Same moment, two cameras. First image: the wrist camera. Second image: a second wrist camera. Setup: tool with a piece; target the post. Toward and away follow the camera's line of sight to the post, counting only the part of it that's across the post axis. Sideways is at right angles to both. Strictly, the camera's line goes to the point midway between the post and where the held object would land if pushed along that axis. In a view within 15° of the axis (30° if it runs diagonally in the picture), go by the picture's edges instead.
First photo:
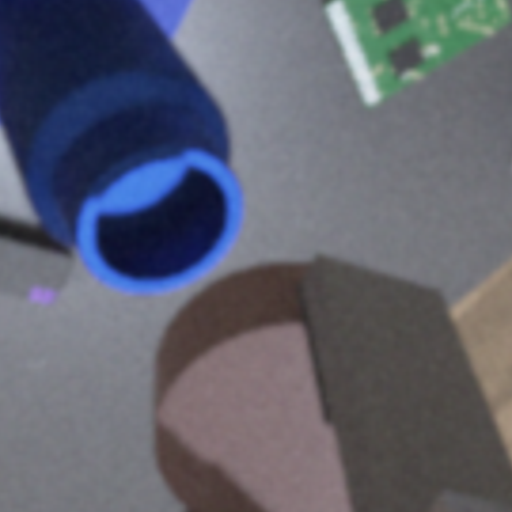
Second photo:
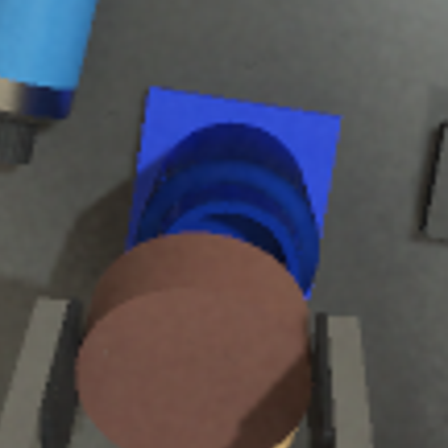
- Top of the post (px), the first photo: (162, 224)
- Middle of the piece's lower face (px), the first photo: (280, 369)
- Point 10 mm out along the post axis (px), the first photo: (180, 258)
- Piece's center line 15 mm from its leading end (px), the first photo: (291, 437)
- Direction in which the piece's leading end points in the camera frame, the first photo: [0.02, -0.31, 0.95]
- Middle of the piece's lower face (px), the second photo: (198, 324)
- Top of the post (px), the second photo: (226, 272)
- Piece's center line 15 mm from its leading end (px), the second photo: (193, 383)
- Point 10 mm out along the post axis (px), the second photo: (225, 286)
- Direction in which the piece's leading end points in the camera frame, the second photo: [0.01, -0.40, 0.92]
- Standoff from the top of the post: 42 mm
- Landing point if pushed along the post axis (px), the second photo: (207, 258)
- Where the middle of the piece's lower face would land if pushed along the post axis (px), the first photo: (184, 207)
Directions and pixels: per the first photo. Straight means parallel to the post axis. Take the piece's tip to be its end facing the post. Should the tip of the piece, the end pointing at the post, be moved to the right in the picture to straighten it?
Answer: No
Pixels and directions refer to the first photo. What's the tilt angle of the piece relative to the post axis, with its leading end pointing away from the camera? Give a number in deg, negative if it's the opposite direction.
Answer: +13
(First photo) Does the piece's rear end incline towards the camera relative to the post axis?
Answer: Yes
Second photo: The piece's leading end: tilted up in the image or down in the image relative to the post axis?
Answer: Up
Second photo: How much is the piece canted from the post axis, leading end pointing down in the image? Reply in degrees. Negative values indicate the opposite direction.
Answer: -18
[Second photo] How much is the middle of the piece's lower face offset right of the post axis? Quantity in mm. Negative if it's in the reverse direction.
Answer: -4
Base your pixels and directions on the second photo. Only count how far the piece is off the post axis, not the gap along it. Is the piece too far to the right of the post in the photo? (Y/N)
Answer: N
